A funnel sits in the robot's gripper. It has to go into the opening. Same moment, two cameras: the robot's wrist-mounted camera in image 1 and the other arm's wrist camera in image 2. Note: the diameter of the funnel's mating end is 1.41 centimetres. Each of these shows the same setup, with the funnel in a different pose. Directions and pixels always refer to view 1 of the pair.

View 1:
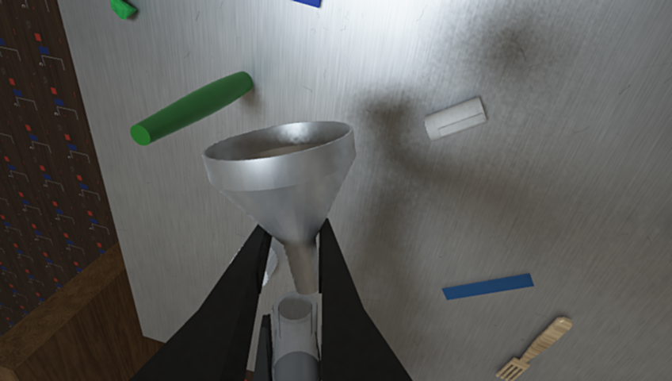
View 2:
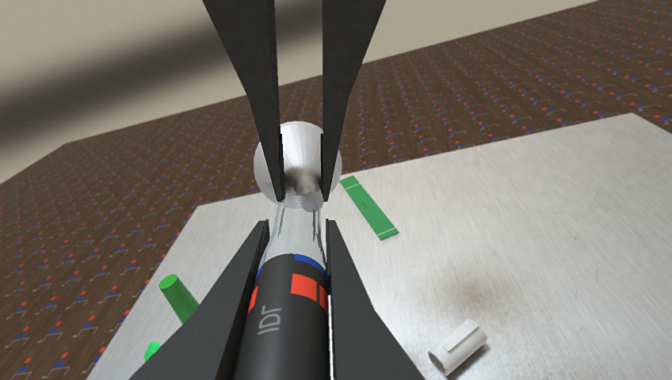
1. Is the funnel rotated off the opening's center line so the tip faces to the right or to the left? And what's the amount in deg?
9 degrees right

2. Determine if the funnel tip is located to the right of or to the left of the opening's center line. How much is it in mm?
6 mm right

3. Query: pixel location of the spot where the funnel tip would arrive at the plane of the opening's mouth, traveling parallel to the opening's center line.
[308, 306]

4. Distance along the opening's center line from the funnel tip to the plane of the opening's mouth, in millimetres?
12 mm

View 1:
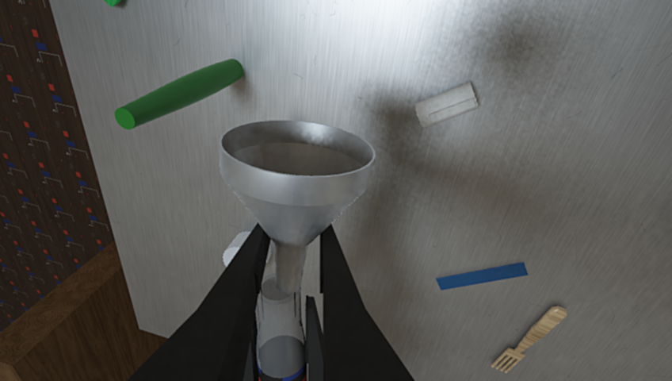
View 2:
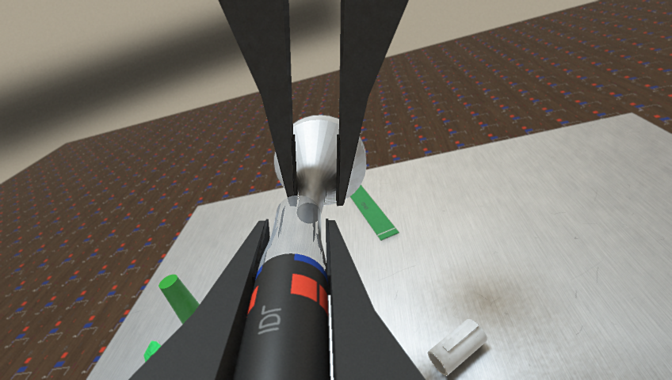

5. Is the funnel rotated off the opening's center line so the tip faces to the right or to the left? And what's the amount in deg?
5 degrees left

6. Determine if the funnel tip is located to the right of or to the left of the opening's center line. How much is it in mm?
5 mm right

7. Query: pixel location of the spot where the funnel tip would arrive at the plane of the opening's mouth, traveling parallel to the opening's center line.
[288, 287]

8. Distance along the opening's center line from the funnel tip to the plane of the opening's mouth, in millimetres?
2 mm

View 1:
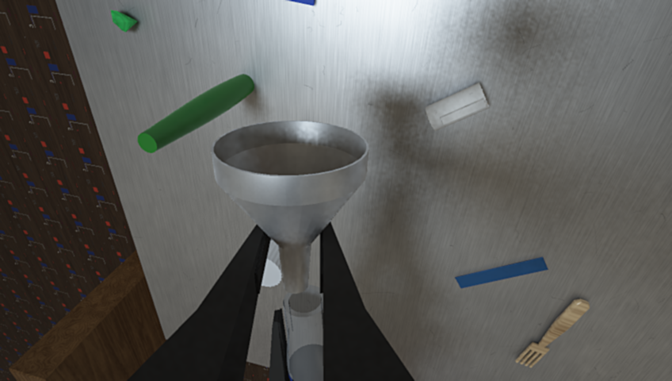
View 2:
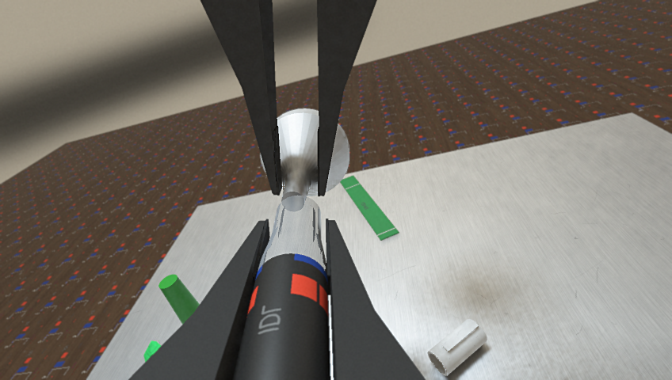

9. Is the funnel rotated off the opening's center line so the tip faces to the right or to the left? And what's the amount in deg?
4 degrees left

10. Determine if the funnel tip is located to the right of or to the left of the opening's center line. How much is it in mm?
3 mm left

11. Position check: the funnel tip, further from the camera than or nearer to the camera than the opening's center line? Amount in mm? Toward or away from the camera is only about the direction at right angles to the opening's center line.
1 mm nearer

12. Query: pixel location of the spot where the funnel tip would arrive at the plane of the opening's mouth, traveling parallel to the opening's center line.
[297, 302]

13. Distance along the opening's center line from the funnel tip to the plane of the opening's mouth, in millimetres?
11 mm

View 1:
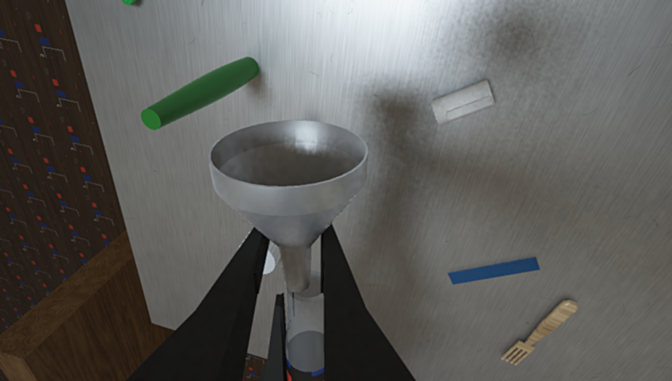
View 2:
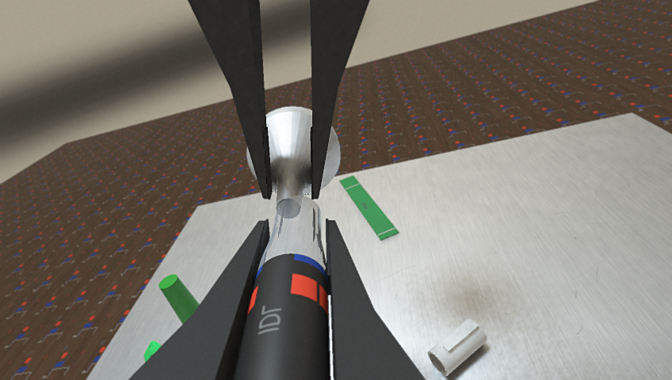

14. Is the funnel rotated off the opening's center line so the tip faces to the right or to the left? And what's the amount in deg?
1 degree right

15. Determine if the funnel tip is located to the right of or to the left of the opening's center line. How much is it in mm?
5 mm left

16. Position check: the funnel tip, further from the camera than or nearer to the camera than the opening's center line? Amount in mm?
1 mm nearer

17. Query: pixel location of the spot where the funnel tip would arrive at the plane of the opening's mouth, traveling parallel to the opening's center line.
[297, 287]

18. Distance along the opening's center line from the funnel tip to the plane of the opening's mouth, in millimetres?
3 mm

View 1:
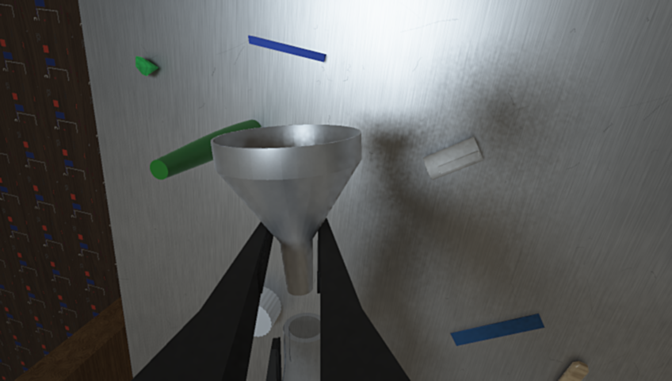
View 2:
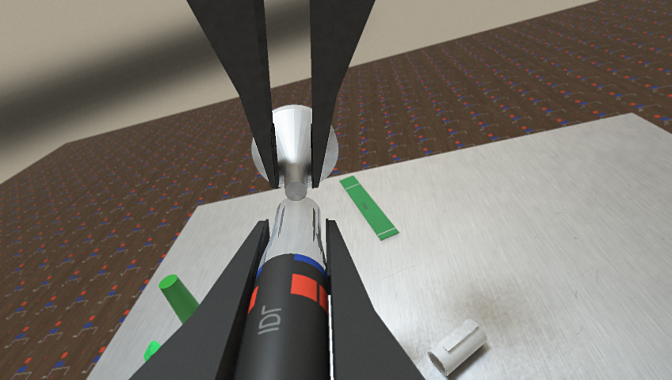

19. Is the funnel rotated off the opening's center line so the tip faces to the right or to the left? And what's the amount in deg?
4 degrees right

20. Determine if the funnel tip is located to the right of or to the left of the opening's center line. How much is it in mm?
2 mm left

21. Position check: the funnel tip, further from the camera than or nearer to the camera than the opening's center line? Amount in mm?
1 mm nearer

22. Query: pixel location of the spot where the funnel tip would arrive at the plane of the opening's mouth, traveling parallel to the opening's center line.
[300, 328]

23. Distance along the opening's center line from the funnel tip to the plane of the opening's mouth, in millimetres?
21 mm

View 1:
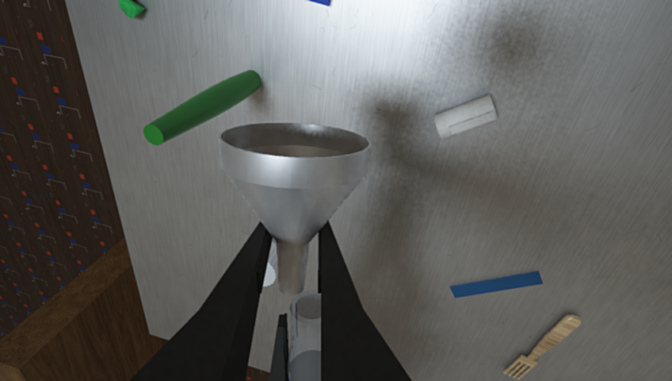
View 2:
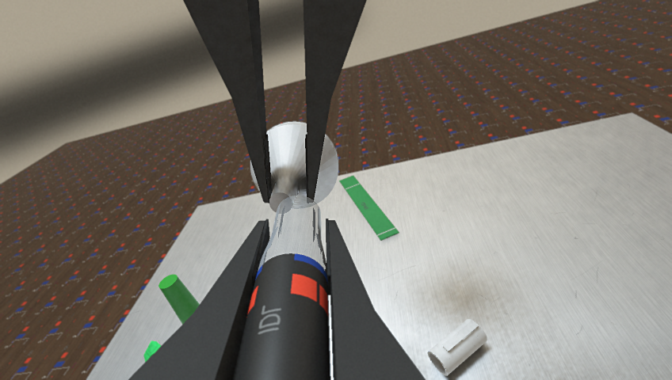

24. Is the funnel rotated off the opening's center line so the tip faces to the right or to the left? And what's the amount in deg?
3 degrees left

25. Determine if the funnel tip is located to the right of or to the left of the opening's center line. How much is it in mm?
9 mm left

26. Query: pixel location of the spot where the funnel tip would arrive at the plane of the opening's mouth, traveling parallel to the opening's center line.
[292, 306]

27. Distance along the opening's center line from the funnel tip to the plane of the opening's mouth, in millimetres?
11 mm
